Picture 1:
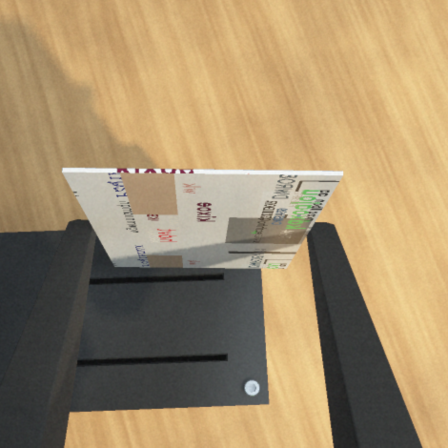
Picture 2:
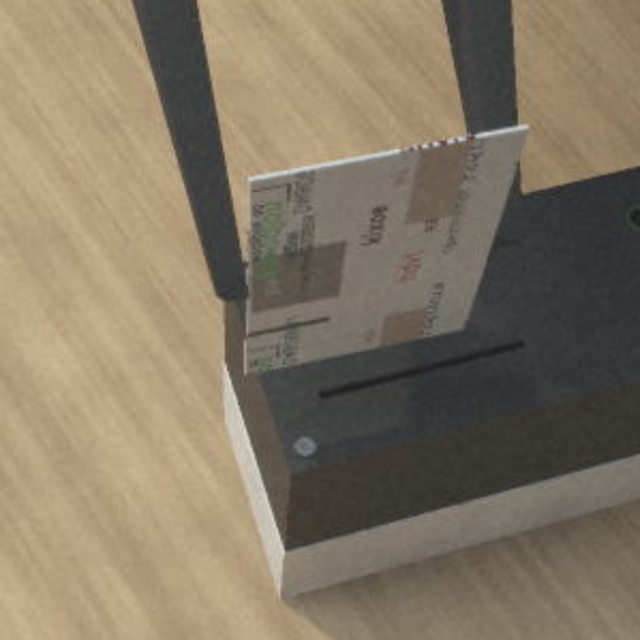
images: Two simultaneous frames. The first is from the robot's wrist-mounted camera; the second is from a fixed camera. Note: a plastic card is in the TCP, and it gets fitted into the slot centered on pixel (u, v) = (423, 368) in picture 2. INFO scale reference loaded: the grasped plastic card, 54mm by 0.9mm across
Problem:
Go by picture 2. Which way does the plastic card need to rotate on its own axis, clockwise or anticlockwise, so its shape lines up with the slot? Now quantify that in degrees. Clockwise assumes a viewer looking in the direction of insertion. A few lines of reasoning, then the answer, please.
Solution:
Across its tip, its midline runs from (251, 372) to (457, 329)
Matched to the slot, that would run from (252, 377) to (456, 324)
So it's rolled about 3° clockwise
Answer: anticlockwise, 3°
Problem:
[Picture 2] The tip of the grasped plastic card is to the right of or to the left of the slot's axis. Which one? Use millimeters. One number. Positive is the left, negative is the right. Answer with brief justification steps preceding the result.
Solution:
Tip at (355, 350), slot at (423, 368)
Gap along the axis ≈ 20.5 mm
Pushed straight in, it lands at (349, 388)
Its miss has a component of 68.7 px to the left
Scale that way ≈ 3.96 px/mm
Offset = 68.7 / 3.96 = 17.3 mm
Answer: 17.3
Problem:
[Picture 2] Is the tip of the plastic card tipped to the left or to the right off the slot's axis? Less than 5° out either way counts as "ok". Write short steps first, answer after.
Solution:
Tip at (355, 350)
50 mm back along its center line: (374, 247)
If it were straight, that would be at (372, 239)
The difference has a component of 3.5 px to the right
At about 4.81 px/mm, that's 3.5 / 4.81 = 0.7 mm
Its top leans asin(0.7 / 50) = 1° that way, so its tip points to the left
Answer: ok
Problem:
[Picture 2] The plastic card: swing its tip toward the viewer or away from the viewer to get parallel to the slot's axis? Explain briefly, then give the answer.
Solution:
Tip at (355, 350)
50 mm back along its center line: (374, 247)
If it were straight, that would be at (372, 239)
The difference has a component of 7.5 px toward the viewer
At about 4.08 px/mm, that's 7.5 / 4.08 = 1.8 mm
Its top leans asin(1.8 / 50) = 2° that way, so its tip points away from the viewer
Answer: toward
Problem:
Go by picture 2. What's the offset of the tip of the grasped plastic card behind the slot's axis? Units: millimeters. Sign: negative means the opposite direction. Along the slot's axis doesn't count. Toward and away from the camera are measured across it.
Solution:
-9.6
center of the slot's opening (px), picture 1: (143, 279)
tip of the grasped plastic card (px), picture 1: (200, 266)
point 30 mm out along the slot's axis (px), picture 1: (135, 263)
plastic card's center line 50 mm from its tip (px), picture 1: (201, 222)
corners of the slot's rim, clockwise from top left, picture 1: (64, 279), (221, 273), (221, 279), (64, 284)
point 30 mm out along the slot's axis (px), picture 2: (438, 311)
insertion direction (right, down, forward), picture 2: [-0.04, 0.45, 0.89]
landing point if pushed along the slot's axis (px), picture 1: (200, 276)
